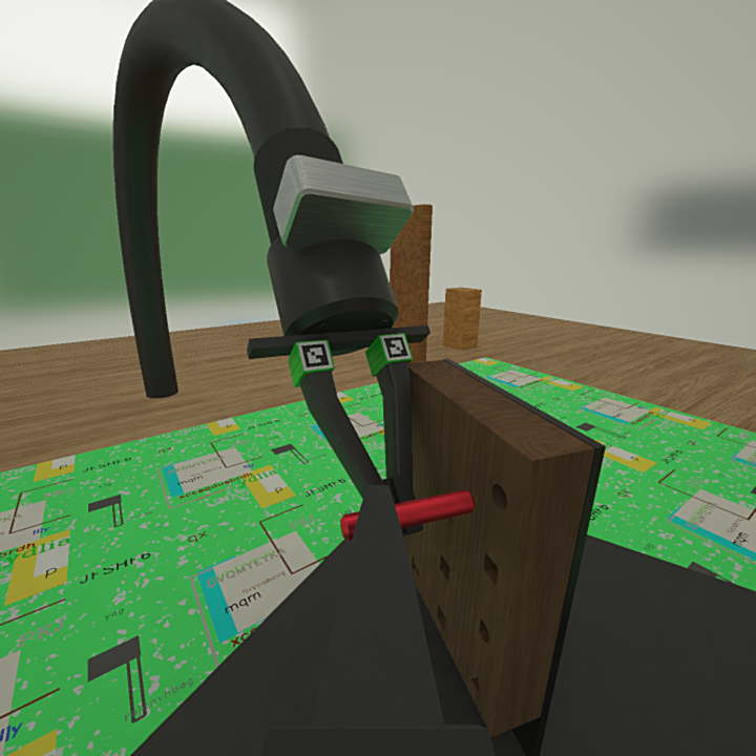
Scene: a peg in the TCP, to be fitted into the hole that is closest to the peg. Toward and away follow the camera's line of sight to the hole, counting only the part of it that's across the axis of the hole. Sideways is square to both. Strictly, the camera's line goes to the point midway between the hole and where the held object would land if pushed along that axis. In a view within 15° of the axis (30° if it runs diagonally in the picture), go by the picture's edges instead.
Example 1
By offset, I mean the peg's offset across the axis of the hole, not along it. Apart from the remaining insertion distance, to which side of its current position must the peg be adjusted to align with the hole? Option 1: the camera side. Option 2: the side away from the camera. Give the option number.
1
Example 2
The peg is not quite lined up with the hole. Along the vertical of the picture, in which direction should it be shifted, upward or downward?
Downward
